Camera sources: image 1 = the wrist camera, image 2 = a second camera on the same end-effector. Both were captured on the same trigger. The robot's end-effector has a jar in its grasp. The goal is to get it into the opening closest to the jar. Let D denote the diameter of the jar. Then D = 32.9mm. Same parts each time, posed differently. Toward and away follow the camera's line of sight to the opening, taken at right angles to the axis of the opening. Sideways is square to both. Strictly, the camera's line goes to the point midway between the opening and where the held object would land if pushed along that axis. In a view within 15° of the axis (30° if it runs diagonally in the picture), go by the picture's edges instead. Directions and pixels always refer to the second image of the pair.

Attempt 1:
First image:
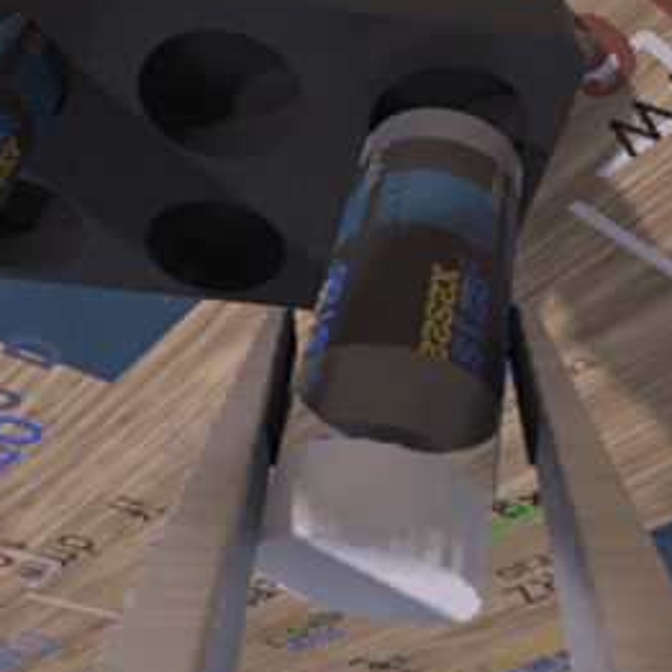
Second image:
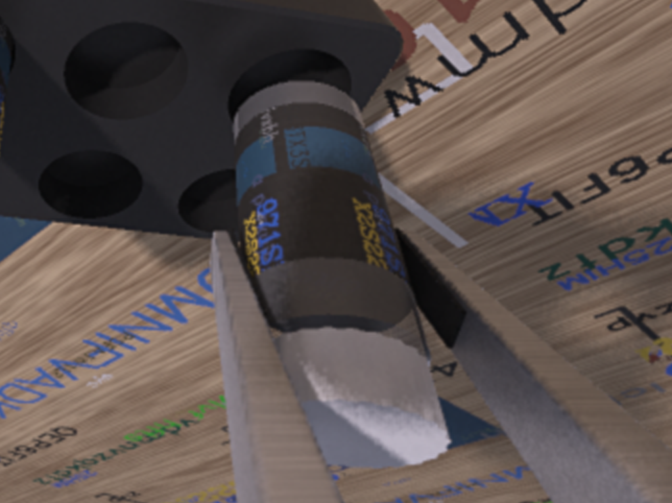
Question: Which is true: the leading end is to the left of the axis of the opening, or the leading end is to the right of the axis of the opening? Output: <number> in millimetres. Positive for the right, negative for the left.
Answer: -1.2

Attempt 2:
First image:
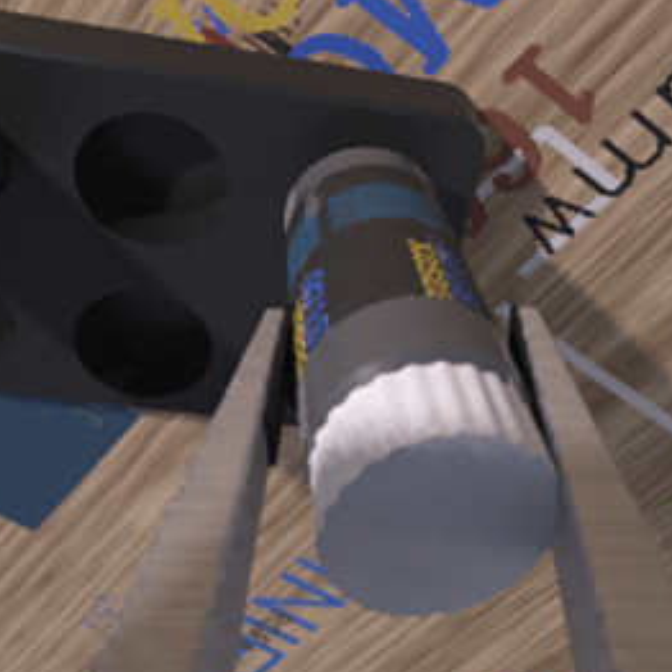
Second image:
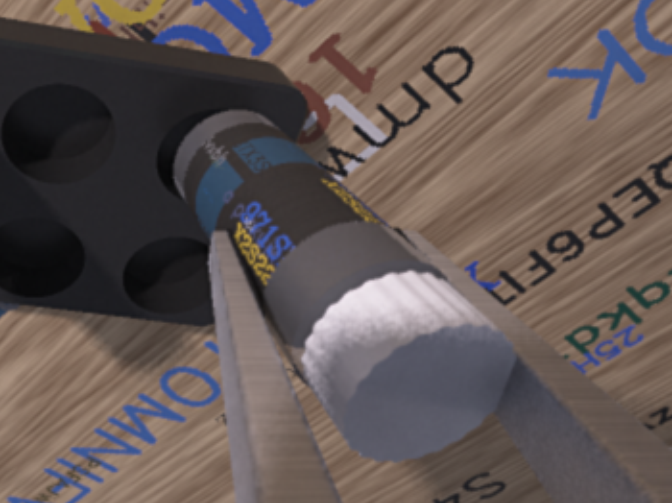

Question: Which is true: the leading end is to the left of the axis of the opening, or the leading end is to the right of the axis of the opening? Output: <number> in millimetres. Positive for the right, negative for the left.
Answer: 3.5
